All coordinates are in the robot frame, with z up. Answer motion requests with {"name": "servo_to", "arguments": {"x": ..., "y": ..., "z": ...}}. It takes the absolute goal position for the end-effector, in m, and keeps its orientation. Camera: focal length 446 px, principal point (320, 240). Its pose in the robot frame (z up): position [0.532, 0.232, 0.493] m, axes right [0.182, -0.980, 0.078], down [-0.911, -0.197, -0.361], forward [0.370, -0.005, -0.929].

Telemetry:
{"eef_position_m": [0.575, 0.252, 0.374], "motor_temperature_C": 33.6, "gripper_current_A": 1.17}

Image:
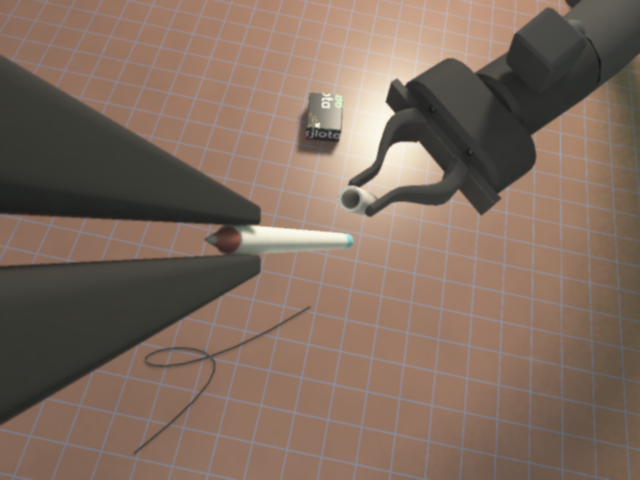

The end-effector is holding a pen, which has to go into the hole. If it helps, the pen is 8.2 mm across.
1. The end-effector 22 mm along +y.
{"name": "servo_to", "arguments": {"x": 0.575, "y": 0.274, "z": 0.374}}
